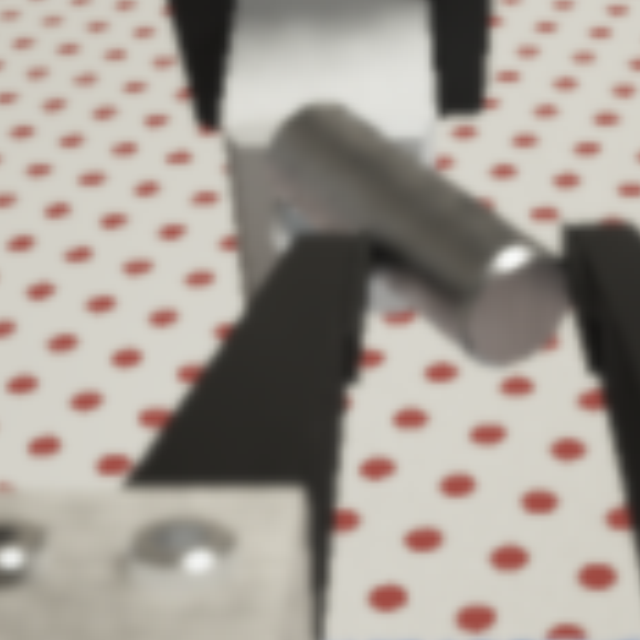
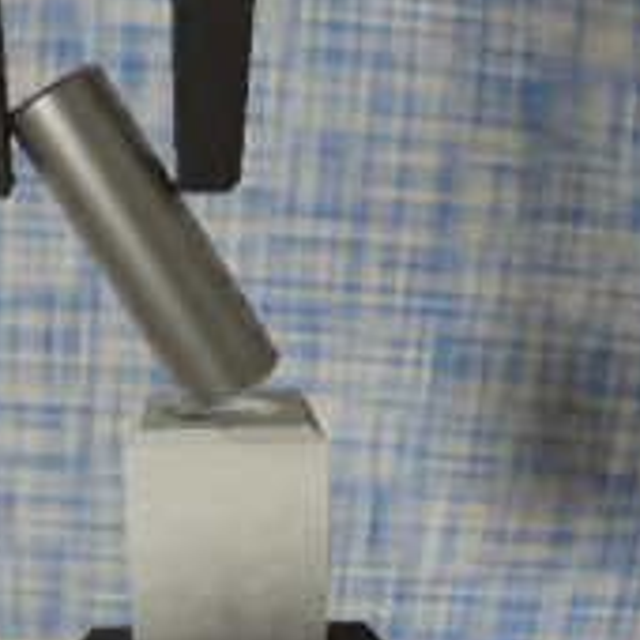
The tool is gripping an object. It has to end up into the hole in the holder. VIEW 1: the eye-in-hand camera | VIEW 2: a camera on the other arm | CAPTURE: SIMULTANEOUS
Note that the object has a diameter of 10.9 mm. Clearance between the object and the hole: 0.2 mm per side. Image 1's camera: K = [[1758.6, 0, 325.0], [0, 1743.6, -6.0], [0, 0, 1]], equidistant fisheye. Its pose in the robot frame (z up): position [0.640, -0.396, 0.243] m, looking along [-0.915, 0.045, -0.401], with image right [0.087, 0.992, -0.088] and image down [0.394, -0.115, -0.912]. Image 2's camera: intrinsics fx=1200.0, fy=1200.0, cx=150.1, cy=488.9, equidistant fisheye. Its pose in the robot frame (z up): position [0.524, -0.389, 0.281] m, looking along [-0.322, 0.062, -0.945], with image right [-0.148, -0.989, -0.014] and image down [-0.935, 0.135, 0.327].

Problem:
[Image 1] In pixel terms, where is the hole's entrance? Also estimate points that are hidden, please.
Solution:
(336, 224)
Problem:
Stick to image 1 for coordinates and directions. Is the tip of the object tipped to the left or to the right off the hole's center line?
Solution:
left
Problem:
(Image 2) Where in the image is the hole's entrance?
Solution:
(221, 409)
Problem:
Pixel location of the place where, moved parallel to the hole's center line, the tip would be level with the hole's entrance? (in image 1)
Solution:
(314, 124)
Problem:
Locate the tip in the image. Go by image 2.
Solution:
(236, 385)
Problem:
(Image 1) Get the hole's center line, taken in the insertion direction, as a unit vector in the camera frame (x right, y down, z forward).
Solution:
[0.01, -0.47, 0.88]
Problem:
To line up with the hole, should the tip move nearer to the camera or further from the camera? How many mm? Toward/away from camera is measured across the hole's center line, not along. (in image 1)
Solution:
12.0 mm further
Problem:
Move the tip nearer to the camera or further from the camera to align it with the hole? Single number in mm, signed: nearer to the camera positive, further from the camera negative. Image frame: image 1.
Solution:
-12.0
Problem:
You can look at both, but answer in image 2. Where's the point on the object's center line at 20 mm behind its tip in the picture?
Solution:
(131, 218)
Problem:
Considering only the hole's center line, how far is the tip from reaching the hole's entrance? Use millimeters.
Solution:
4.8 mm
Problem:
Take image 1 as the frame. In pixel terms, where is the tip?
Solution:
(313, 151)
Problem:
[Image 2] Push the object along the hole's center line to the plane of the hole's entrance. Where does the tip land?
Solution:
(237, 432)
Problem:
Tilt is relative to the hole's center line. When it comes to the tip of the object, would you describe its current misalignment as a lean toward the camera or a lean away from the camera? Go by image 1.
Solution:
Away
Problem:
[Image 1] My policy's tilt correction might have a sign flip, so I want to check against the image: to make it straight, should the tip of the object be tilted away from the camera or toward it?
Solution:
The tip should be tilted toward the camera.
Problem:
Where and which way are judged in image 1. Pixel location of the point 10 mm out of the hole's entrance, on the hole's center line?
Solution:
(335, 284)
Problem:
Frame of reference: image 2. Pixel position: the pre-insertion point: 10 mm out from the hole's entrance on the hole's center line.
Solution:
(219, 320)
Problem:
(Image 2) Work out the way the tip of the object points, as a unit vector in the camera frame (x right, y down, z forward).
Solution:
[0.53, 0.80, 0.29]
